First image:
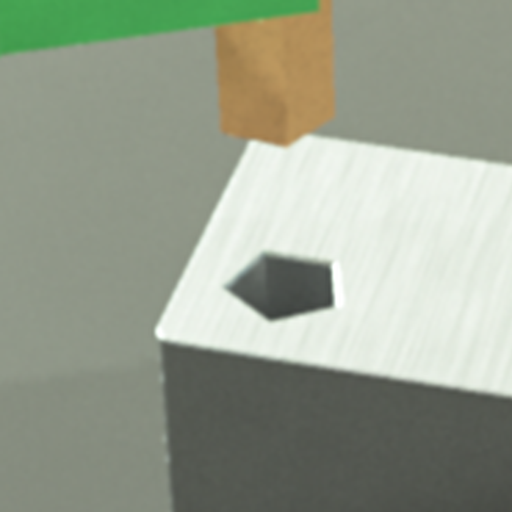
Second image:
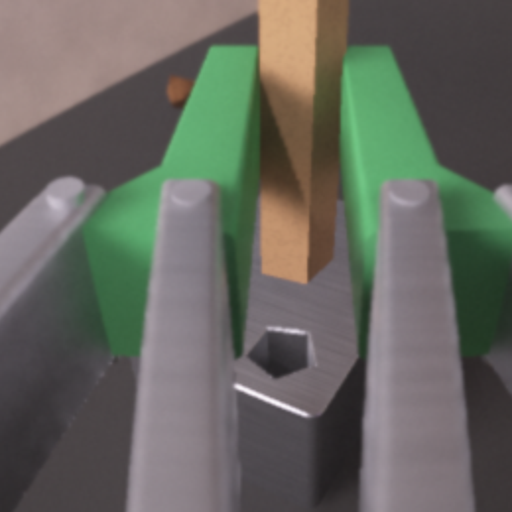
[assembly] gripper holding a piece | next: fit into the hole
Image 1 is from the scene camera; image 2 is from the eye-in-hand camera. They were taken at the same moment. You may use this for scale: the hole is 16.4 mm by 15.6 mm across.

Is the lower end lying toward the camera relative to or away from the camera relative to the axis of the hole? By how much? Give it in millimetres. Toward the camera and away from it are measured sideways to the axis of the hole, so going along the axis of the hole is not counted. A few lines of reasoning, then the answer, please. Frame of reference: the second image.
The second image: lower end at x=294, y=261, hole at x=282, y=351
The first image: lower end at x=274, y=118, hole at x=286, y=285
Let g be the gap along the axis, d the offset away from the second image's camera, and s the offset to the right in the second image
s ≈ 3.0 mm
In the second image it looks 18.7 mm out along the axis: 0.67 g + 0.74 d - 0.01 s = 18.7
In the first image it looks -1.0 mm across the axis (right is positive): 0.97 d + 0.22 s = -1.0
Solving: g = 29.8 mm, d = -1.7 mm
Answer: toward, 1.7 mm

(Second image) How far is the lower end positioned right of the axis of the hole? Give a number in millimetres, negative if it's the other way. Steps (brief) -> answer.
Lower end at x=294, y=261, hole at x=282, y=351
Gap along the axis ≈ 29.7 mm
Pushed straight in, it lands at x=294, y=356
Its miss has a component of 12.5 px right
Scale that way ≈ 4.23 px/mm
Offset = 12.5 / 4.23 = 3.0 mm
Answer: +3.0

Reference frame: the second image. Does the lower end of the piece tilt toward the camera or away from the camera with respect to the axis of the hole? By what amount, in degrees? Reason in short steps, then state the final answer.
If it were straight, the piece would be seen about 50° from end-on
It's seen about 49° from end-on
Its top leans 50 - 49 = 1° toward the camera, so its lower end points away from the camera
Answer: away, 1°

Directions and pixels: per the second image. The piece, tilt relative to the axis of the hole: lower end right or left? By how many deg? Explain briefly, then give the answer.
Lower end at x=294, y=261
50 mm back along its center line: x=299, y=38
If it were straight, that would be at x=292, y=36
The difference has a component of 6.4 px right
At about 5.81 px/mm, that's 6.4 / 5.81 = 1.1 mm
Its top leans asin(1.1 / 50) = 1° that way, so its lower end points left
Answer: left, 1°

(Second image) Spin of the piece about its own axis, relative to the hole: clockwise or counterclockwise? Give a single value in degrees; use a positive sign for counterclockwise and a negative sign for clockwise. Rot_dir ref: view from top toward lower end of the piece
+27

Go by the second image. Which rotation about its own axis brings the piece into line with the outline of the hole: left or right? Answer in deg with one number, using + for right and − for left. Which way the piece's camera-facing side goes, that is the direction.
-27
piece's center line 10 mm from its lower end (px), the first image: x=271, y=54
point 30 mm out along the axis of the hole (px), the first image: x=281, y=103
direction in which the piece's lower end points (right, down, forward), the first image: [-0.06, 0.70, 0.71]
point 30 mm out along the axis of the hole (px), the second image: x=280, y=255
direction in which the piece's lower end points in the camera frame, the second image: [-0.02, 0.87, 0.49]
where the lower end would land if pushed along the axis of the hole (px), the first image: x=280, y=298
